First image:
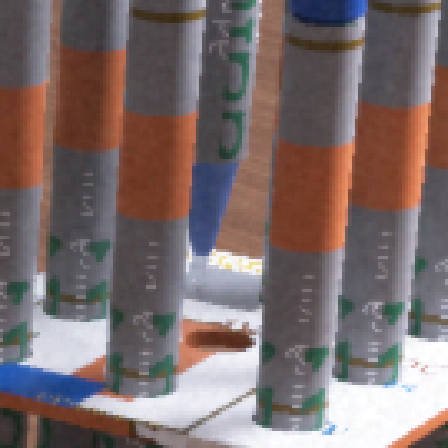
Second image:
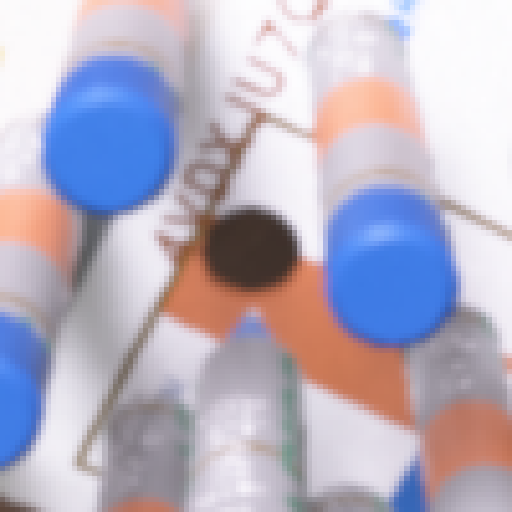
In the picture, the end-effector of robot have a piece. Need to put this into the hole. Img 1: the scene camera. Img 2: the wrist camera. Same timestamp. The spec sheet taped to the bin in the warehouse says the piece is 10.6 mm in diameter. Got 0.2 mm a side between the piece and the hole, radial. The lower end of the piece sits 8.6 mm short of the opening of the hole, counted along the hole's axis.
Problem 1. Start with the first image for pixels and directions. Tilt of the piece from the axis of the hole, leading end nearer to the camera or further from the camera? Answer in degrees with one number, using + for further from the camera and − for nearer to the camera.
0
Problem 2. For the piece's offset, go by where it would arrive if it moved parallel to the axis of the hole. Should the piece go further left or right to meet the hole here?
right
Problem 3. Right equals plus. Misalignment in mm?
-4 mm
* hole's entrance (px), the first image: (219, 341)
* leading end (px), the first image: (198, 284)
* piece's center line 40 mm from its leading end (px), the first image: (222, 18)
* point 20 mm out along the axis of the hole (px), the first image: (229, 212)
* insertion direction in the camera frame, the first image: [-0.01, 0.88, 0.47]
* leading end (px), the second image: (251, 314)
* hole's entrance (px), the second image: (252, 253)
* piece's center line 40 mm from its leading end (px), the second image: (248, 470)
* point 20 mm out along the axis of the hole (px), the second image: (252, 321)
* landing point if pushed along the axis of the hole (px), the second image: (251, 285)
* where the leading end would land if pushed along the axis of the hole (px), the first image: (194, 339)
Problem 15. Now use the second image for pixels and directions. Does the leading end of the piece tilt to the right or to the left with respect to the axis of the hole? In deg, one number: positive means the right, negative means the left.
0
